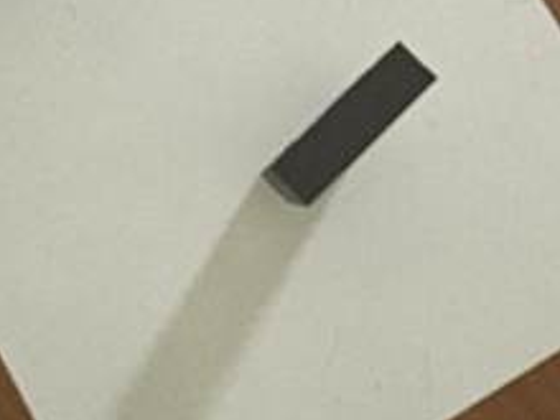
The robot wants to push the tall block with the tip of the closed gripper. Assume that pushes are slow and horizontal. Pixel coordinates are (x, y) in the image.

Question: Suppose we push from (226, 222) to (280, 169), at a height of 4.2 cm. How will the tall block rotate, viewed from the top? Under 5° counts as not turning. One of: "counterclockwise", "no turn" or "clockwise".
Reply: no turn
